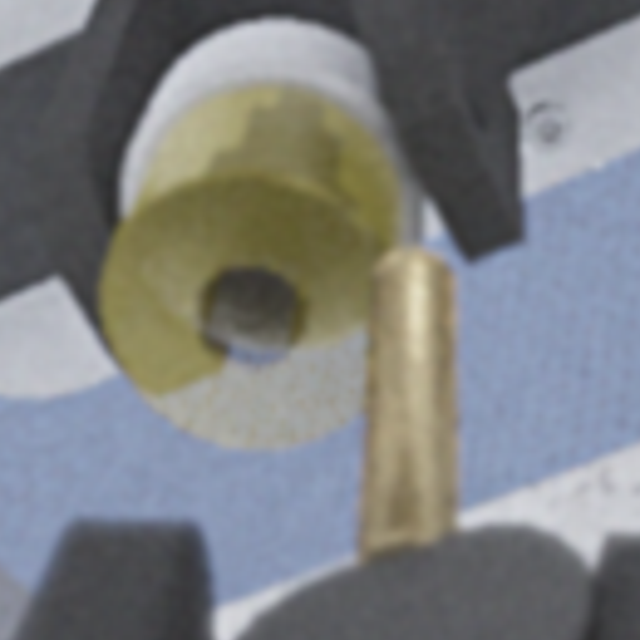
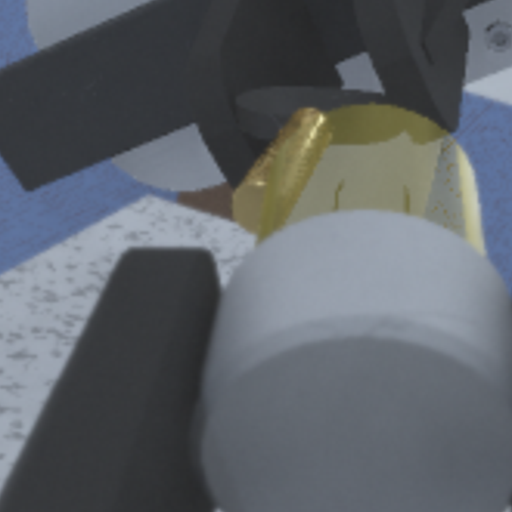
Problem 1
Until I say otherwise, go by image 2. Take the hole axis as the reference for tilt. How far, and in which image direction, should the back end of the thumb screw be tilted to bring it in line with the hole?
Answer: 7° to the left
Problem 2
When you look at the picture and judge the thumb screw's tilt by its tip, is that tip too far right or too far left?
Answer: The tip is too far left.
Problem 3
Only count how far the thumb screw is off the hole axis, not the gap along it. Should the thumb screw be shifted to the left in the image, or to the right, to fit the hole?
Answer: It should be shifted to the right.
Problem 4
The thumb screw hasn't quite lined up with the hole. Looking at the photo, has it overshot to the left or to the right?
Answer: It has overshot to the left.
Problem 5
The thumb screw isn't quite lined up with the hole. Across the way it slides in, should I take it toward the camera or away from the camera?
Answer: toward
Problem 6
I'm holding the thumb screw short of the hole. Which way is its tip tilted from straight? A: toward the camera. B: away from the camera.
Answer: A
